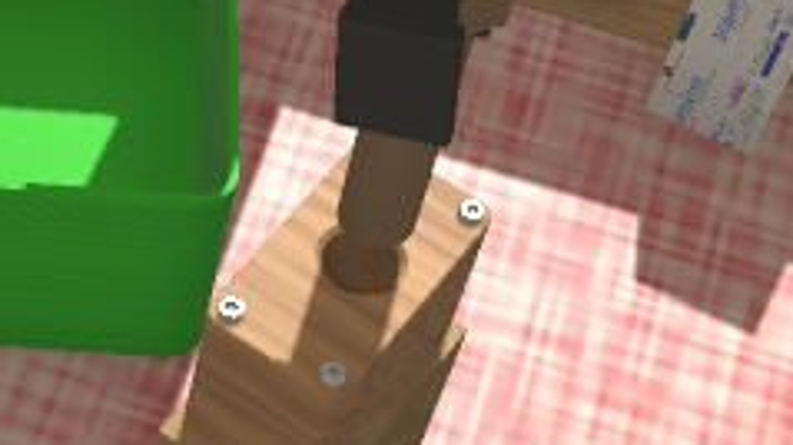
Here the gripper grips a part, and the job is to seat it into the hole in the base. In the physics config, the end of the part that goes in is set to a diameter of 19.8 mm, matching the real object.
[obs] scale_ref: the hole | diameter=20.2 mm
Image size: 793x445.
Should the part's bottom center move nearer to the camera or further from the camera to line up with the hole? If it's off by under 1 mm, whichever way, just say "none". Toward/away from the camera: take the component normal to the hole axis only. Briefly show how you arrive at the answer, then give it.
Bottom at [375, 219], hole at [361, 258]
Gap along the axis ≈ 9.0 mm
Pushed straight in, it lands at [368, 241]
Its miss has a component of 18.3 px further from the camera
Scale that way ≈ 3.14 px/mm
Offset = 18.3 / 3.14 = 5.8 mm
=> nearer
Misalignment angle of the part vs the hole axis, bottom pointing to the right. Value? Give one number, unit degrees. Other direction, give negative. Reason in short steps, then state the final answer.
Bottom at [375, 219]
20 mm back along its center line: [390, 167]
If it were straight, that would be at [391, 168]
The difference has a component of 1.6 px to the left
At about 4.18 px/mm, that's 1.6 / 4.18 = 0.4 mm
Its upper end leans asin(0.4 / 20) = 1° that way, so its bottom points to the right
=> 1
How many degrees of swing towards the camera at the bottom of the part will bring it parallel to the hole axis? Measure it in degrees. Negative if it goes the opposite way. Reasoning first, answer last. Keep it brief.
If it were straight, the part would be seen about 40° from end-on
It's seen about 40° from end-on
Its upper end leans 40 - 40 = 0°
=> 0
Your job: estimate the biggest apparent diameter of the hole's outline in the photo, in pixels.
81 px
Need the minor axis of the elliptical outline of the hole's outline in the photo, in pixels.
63 px
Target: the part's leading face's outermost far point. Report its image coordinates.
[383, 193]
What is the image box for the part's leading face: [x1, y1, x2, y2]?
[340, 191, 410, 247]
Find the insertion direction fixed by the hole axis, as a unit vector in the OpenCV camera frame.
[-0.06, 0.51, 0.85]
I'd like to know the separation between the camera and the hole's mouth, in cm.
56.8 cm
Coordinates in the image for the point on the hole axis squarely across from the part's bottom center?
[368, 236]
